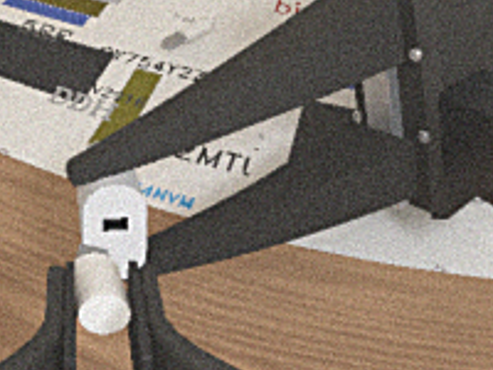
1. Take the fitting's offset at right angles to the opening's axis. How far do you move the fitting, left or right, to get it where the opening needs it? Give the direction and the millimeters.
7.6 mm right
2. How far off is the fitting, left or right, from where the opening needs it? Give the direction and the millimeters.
7.6 mm left
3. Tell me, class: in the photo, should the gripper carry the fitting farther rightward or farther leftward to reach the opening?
It should carry it farther rightward.
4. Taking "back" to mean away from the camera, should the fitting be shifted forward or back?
back
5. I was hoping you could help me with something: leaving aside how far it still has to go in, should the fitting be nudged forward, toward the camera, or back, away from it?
back
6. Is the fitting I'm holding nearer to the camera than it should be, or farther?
It's nearer than it should be.
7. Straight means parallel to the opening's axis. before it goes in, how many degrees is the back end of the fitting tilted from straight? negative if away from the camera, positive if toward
+5.3°
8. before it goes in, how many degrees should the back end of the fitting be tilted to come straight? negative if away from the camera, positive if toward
-5.3°
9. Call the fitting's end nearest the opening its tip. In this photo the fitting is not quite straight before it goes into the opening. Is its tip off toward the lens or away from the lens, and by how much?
Away from the lens, 5.3°
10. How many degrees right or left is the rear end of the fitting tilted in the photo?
2.5° right.
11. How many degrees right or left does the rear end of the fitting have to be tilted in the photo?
2.5° left.
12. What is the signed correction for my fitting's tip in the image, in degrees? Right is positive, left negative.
2.5°
